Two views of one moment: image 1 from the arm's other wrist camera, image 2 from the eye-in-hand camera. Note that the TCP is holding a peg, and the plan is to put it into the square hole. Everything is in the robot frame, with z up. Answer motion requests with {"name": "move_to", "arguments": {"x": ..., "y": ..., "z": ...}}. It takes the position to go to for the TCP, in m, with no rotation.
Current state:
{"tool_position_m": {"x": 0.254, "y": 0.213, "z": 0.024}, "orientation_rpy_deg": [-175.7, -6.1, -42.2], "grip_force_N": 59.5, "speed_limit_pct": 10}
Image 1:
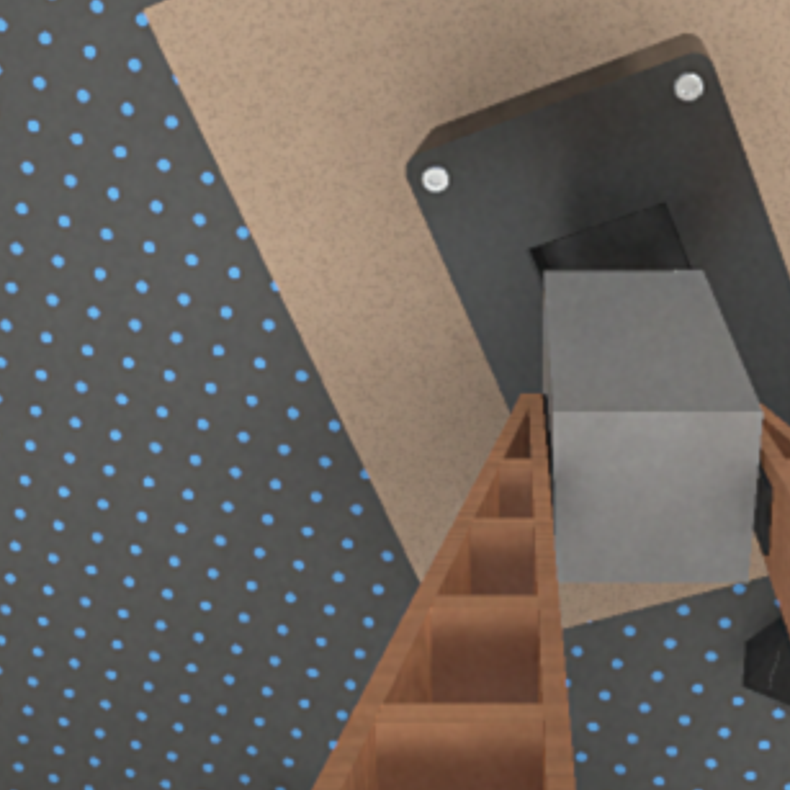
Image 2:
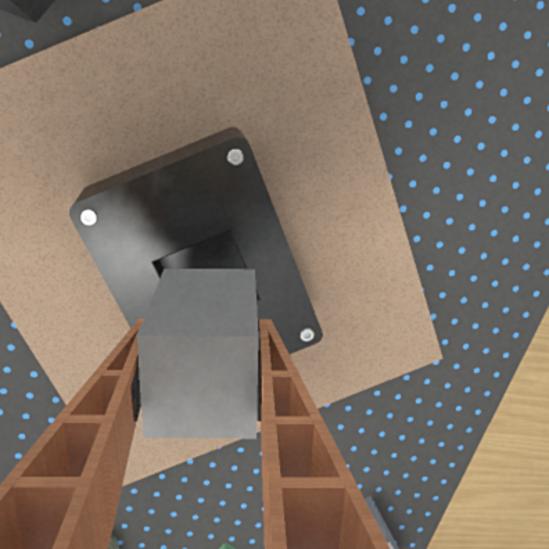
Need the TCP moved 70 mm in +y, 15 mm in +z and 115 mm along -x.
{"name": "move_to", "arguments": {"x": 0.139, "y": 0.283, "z": 0.039}}
